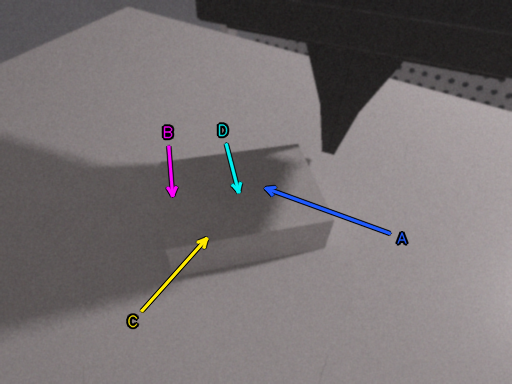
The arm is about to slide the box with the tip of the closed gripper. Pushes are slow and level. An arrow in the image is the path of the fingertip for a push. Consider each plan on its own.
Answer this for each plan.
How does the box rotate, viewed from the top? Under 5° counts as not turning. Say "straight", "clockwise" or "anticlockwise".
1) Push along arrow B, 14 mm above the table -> anticlockwise
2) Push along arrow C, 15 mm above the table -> clockwise
